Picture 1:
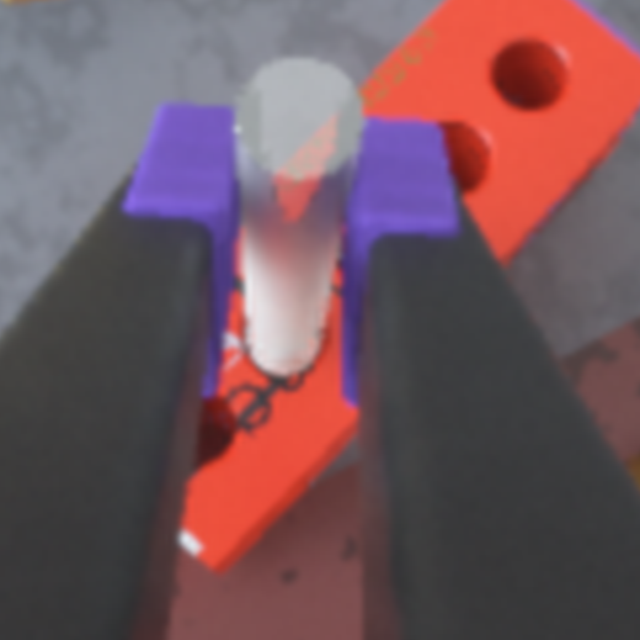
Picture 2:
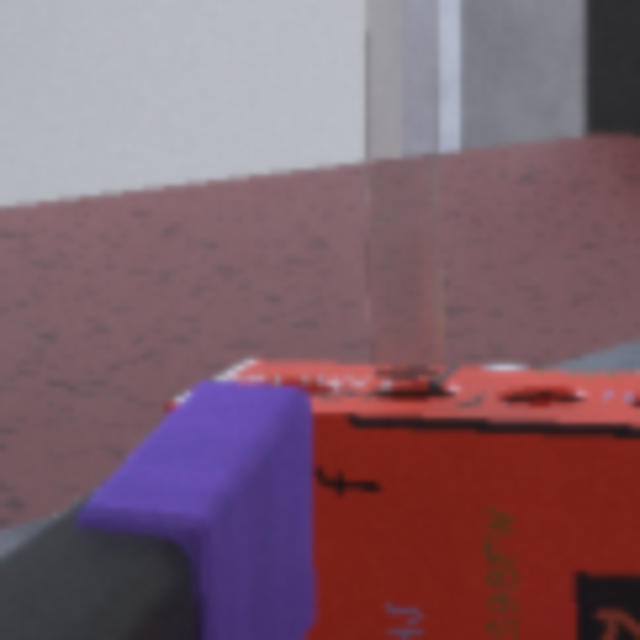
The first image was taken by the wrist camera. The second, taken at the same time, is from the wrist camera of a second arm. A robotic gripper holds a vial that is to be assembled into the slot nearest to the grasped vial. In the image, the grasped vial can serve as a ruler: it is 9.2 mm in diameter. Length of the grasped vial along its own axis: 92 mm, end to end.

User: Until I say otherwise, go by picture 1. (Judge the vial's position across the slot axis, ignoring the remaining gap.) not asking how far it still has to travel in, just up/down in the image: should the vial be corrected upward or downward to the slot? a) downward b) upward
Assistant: b
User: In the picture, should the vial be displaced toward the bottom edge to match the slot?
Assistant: No
